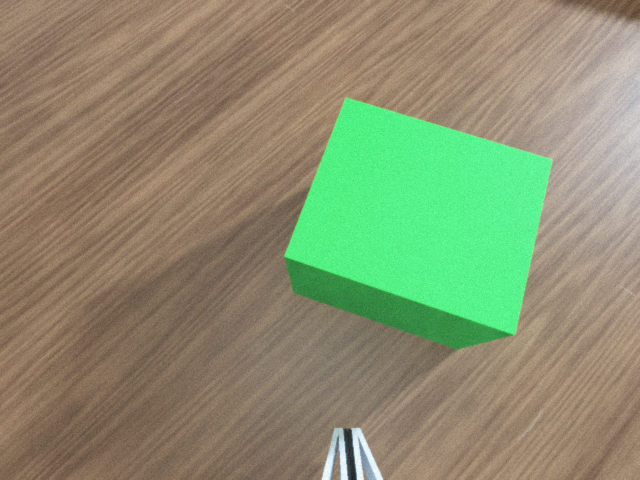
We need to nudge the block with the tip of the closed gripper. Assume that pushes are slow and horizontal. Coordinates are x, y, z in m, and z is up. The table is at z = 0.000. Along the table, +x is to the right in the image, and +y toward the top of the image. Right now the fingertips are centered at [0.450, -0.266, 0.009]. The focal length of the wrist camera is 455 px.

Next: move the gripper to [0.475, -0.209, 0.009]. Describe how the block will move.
It slides, and turns counterclockwise by about 20° (seen from above).

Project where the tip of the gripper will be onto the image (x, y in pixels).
[414, 263]

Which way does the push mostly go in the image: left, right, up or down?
up

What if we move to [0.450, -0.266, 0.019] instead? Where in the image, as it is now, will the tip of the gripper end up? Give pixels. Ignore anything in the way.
[349, 438]
